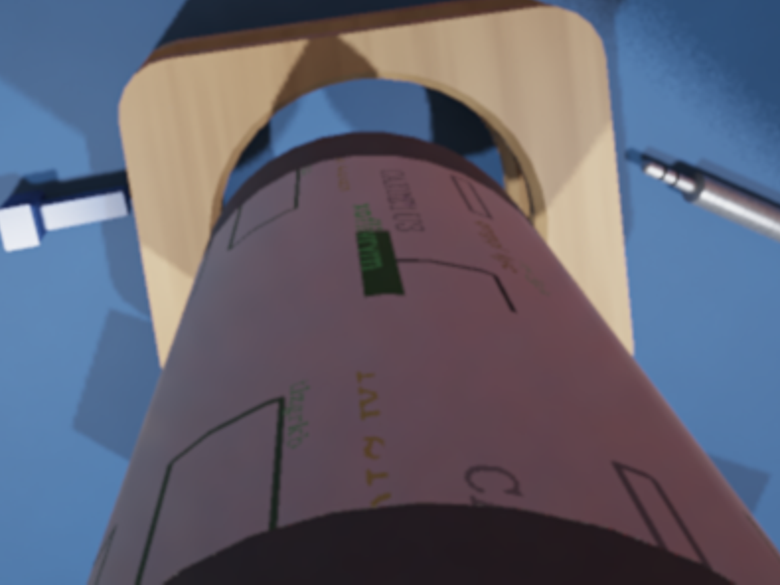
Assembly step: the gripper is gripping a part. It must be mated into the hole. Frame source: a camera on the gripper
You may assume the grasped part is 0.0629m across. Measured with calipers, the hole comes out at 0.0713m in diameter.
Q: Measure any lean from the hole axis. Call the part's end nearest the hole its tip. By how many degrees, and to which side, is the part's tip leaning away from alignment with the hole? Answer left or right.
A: 3 degrees, right
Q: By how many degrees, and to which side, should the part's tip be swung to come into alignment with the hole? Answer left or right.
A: 3 degrees, left
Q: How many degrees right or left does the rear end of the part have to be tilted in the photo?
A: 3° right.
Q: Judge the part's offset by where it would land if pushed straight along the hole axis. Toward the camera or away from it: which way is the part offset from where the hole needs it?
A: Toward
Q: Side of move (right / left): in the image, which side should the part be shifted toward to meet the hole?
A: Right
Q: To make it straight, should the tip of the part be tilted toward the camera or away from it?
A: The tip should be tilted 4° toward the camera.
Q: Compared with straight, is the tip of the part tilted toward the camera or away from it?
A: The tip is tilted 4° away from the camera.
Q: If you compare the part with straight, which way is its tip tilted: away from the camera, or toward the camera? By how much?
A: Away from the camera, 4 degrees
